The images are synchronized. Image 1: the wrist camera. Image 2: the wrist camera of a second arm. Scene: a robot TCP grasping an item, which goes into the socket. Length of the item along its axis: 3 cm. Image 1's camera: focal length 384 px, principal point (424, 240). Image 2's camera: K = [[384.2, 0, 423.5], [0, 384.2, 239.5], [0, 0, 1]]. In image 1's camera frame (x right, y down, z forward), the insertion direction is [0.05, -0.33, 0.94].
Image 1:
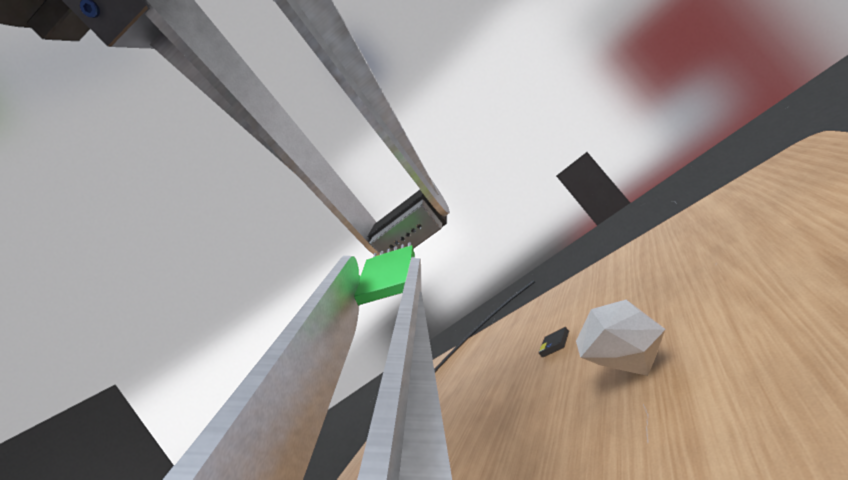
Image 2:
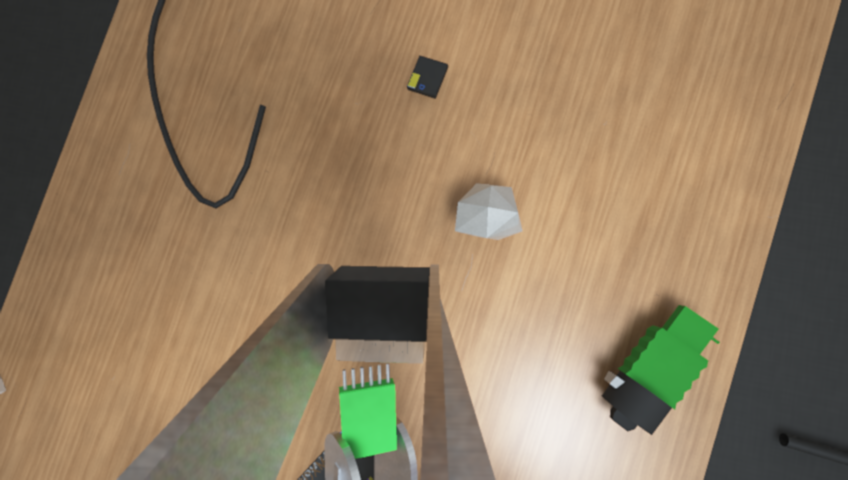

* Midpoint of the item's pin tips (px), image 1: (392, 249)
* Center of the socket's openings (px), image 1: (405, 236)
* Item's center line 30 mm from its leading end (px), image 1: (382, 293)
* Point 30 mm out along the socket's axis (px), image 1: (395, 271)
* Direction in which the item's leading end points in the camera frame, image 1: [0.01, -0.38, 0.92]
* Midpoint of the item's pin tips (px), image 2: (366, 366)
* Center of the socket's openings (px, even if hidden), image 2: (382, 352)
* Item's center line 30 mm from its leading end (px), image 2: (369, 451)
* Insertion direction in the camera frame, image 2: [0.00, -0.98, -0.20]
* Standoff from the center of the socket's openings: 4.5 mm
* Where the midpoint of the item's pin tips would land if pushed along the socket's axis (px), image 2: (365, 352)
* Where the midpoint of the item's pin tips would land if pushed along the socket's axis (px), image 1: (393, 244)
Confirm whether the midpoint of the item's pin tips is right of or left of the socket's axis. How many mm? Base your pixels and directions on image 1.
Left, 2.9 mm
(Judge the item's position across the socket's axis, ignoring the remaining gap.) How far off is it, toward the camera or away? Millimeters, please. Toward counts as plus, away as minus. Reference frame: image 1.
-4.1 mm
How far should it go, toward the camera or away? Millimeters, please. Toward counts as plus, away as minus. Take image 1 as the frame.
+4.1 mm
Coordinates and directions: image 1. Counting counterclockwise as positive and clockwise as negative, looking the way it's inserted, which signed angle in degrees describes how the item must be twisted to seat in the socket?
20°
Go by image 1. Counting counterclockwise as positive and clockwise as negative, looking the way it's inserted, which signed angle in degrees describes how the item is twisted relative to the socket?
-20°
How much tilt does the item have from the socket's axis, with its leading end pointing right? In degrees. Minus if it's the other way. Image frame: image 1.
-3
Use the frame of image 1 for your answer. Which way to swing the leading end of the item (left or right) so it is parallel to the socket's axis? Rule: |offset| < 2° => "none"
Right
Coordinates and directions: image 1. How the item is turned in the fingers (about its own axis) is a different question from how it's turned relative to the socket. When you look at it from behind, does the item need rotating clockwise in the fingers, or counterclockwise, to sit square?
clockwise
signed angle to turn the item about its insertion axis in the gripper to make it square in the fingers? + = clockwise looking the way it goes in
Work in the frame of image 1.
+19°
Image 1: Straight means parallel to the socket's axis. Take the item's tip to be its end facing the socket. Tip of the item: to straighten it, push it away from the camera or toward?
Away
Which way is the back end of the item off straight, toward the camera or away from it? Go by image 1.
Away from the camera, by 2°.
